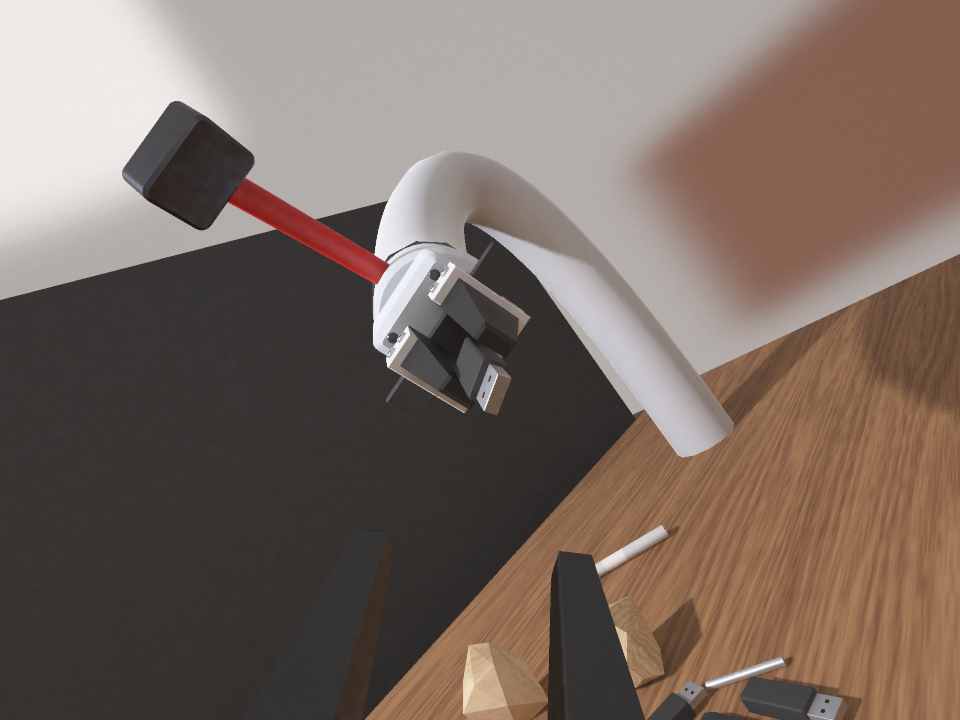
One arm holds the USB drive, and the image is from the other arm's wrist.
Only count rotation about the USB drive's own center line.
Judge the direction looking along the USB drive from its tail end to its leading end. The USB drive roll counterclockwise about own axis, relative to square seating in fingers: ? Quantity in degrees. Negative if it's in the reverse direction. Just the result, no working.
-14

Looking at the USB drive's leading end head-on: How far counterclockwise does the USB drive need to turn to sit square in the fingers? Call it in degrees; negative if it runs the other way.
-14
